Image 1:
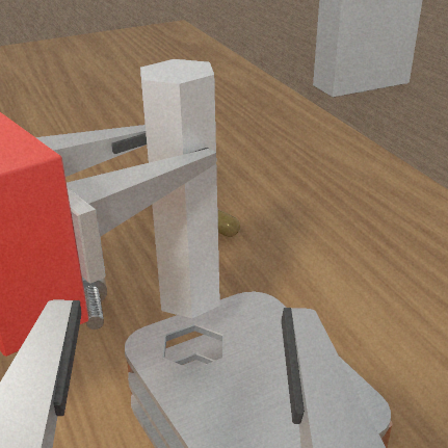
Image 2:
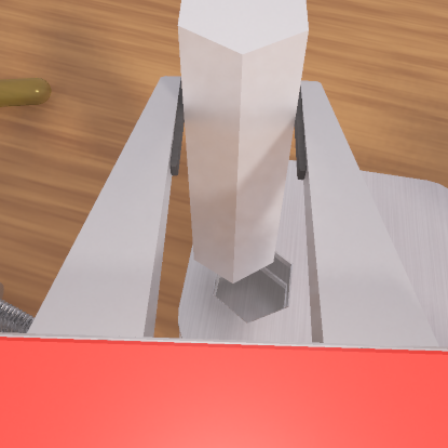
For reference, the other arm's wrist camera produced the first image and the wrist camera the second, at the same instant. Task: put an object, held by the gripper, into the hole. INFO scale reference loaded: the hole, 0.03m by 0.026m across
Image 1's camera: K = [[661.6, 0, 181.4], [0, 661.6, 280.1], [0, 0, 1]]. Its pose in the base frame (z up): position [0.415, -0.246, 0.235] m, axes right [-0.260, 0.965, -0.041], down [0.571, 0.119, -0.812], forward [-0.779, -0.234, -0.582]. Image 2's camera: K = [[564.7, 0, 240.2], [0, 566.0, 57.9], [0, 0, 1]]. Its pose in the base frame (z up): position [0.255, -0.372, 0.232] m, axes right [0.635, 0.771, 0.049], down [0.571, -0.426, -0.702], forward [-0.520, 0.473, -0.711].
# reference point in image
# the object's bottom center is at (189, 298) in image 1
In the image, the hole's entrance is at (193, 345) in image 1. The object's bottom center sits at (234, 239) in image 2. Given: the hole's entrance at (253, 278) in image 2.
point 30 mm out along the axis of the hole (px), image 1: (191, 292)
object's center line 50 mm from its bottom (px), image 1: (183, 197)
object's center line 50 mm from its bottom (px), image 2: (237, 150)
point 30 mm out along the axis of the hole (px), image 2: (259, 237)
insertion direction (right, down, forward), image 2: [-0.05, 0.70, 0.71]
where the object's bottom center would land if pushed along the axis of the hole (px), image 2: (232, 266)
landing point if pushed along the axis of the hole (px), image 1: (190, 333)
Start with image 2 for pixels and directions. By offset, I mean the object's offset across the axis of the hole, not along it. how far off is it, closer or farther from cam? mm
farther, 3.0 mm
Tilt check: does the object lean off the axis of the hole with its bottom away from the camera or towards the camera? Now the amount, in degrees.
0°
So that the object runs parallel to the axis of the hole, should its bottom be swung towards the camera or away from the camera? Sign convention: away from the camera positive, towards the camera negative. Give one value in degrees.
0
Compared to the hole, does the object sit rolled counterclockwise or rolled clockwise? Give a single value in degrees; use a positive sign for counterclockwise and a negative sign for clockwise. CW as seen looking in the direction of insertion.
7
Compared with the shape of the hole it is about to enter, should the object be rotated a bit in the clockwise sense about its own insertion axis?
Yes
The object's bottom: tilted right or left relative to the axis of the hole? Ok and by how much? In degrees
right, 1°
